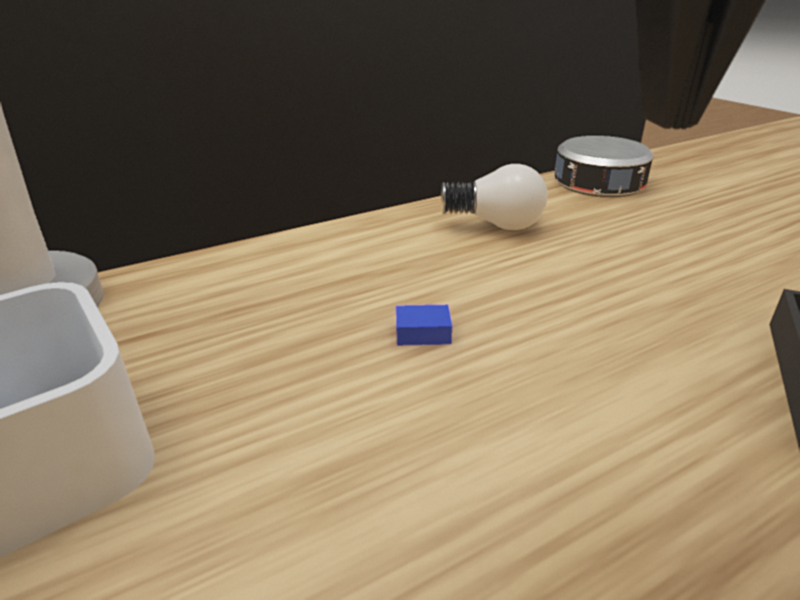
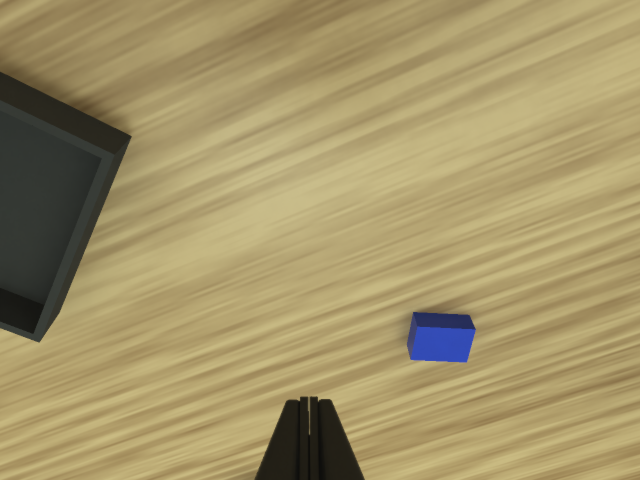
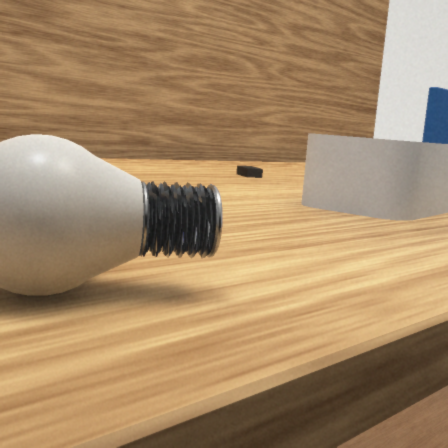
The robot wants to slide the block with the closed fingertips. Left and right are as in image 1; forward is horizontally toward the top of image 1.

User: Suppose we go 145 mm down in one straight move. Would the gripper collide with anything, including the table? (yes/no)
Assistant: yes
